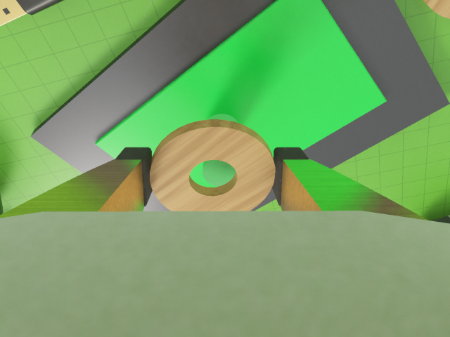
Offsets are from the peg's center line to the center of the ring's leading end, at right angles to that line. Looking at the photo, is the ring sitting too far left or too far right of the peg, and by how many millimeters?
Too far left, 3 mm

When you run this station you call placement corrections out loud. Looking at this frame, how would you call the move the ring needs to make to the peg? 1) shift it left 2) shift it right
2

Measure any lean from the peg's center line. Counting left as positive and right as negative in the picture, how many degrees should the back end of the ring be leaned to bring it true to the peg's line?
3°

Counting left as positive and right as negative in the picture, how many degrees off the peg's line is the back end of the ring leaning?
-3°

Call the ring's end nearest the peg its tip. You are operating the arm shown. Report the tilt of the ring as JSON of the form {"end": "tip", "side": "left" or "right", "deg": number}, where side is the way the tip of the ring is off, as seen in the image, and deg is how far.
{"end": "tip", "side": "left", "deg": 3}

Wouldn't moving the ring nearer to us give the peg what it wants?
No
